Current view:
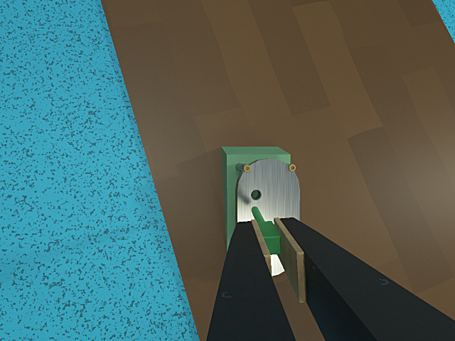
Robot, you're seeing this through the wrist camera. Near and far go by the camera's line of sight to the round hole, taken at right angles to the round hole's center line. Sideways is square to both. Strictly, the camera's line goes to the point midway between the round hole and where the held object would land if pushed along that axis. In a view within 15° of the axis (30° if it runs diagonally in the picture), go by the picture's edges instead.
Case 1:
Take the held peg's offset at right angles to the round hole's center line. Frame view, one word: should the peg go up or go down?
up
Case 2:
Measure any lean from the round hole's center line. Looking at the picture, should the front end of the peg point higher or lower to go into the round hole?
lower
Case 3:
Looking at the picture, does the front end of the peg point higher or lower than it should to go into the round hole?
higher
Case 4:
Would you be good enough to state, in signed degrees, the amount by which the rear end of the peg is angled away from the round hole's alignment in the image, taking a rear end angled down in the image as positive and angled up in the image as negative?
+8°
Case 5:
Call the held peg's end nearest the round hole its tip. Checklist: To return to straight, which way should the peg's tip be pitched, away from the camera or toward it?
The tip should be pitched 7° toward the camera.
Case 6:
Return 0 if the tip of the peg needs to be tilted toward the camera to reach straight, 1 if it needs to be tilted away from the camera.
0
